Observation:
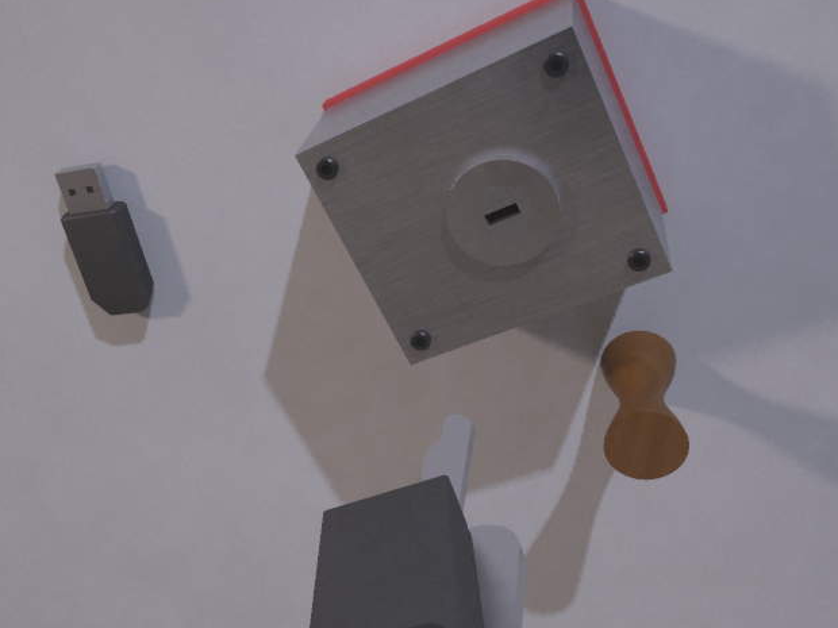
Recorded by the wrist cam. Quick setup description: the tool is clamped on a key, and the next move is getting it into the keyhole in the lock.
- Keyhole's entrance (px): (502, 214)
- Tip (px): (454, 419)
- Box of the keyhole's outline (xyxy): [484, 202, 521, 225]
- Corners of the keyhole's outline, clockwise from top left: (484, 215), (516, 202), (521, 213), (489, 225)
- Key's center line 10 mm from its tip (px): (447, 458)
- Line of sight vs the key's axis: 34.3 deg
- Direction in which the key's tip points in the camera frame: [0.17, -0.51, 0.84]
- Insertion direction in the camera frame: [0.17, -0.51, 0.84]
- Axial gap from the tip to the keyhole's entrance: 77.8 mm
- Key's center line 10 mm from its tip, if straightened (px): (447, 458)
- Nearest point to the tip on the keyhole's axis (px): (468, 414)
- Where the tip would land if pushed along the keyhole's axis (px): (492, 218)

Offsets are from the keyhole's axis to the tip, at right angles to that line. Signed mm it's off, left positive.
2.0 mm

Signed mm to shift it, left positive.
-2.0 mm

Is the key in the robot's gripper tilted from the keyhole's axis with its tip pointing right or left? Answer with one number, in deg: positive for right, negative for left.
0.0

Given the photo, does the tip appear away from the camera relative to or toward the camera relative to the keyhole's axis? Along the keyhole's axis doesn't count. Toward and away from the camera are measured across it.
Away

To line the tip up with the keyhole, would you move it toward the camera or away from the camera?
Toward

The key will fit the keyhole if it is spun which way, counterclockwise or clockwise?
counterclockwise

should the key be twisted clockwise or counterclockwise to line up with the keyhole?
counterclockwise
